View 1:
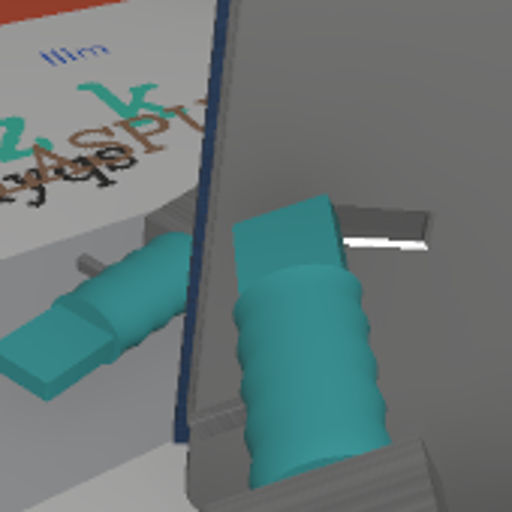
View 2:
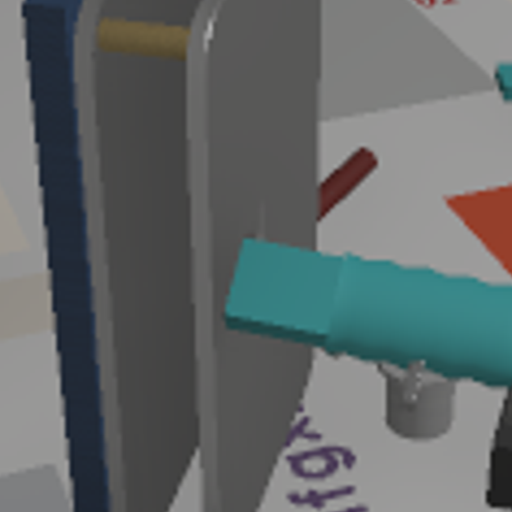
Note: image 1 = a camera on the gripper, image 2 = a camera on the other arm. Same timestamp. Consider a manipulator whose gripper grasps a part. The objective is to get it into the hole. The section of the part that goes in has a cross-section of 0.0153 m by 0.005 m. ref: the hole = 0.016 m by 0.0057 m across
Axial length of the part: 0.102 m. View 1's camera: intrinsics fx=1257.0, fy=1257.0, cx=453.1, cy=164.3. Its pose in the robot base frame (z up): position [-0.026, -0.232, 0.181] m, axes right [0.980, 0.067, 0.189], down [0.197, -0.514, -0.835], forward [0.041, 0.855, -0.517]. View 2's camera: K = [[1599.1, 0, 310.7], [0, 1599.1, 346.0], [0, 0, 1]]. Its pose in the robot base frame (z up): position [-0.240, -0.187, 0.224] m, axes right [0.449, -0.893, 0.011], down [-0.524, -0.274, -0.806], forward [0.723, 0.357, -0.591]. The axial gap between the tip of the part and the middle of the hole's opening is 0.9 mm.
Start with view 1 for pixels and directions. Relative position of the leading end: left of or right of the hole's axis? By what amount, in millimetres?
Left, 13.9 mm
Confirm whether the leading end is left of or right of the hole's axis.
Left
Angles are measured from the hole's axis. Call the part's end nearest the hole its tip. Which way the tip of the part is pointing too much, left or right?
It points too much to the left.
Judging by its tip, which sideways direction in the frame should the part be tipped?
Right
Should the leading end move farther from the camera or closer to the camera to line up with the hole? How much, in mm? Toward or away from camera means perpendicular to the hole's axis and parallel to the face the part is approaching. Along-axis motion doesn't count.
Farther, 4.7 mm
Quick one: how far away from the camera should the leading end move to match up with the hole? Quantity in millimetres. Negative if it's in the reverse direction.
4.7
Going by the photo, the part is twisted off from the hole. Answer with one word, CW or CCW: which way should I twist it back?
CW
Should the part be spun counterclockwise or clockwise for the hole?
Clockwise
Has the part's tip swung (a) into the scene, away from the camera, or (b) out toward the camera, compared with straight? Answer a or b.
b
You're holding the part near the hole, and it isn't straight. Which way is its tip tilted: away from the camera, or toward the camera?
toward
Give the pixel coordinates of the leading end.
(285, 219)
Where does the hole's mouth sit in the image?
(377, 227)
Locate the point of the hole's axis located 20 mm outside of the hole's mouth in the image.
(392, 309)
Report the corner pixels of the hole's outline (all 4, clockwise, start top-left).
(329, 209), (430, 215), (424, 245), (324, 239)
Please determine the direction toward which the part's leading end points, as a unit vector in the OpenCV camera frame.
[-0.20, -0.64, 0.74]
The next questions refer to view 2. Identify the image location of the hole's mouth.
(251, 243)
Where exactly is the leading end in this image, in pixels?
(234, 282)
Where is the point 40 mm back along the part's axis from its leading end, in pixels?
(462, 328)
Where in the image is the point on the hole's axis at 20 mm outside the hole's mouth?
(360, 258)
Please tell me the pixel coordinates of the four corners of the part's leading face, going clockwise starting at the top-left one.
(243, 239), (243, 253), (224, 325), (224, 312)
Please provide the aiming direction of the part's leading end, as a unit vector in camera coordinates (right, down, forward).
[-0.98, -0.20, 0.06]
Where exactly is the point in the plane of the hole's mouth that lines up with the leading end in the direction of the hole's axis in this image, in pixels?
(229, 281)
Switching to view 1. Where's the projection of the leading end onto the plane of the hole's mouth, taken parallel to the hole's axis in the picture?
(285, 215)
